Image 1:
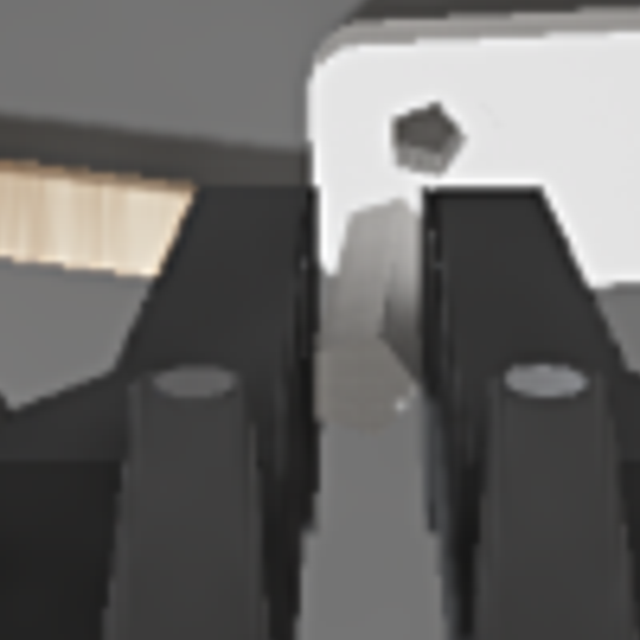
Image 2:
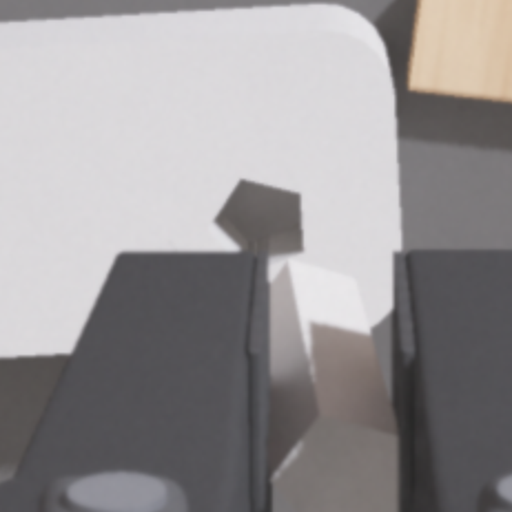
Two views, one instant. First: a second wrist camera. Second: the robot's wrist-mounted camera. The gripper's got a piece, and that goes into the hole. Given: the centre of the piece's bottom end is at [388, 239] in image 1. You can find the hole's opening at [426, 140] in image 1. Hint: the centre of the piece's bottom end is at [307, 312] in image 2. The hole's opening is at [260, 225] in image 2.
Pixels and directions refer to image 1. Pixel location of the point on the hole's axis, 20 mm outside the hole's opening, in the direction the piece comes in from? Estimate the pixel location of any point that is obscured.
[427, 196]
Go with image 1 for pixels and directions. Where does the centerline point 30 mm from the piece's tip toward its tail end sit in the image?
[365, 363]
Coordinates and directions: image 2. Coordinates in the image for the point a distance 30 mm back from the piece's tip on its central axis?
[337, 452]
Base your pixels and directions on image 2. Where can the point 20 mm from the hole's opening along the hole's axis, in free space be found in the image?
[259, 293]
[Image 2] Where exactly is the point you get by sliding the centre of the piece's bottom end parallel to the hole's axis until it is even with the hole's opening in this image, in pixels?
[302, 209]
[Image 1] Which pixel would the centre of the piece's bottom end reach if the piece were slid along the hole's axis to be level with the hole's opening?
[392, 153]
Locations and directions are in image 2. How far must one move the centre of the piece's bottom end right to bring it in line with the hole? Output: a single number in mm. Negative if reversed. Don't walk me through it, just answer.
-3.6
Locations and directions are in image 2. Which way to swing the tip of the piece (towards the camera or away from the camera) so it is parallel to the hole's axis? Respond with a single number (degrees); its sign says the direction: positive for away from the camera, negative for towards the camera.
0
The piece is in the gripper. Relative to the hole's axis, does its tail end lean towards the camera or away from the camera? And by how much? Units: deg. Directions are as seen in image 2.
0°
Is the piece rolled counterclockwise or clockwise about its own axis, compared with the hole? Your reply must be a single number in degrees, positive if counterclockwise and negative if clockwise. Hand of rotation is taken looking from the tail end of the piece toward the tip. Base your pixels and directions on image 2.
-3
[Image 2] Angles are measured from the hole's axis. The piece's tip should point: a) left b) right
b
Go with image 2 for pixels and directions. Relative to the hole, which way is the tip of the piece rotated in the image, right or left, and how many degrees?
Left, 3 degrees
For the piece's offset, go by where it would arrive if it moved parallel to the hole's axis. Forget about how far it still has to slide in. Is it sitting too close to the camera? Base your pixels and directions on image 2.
Yes
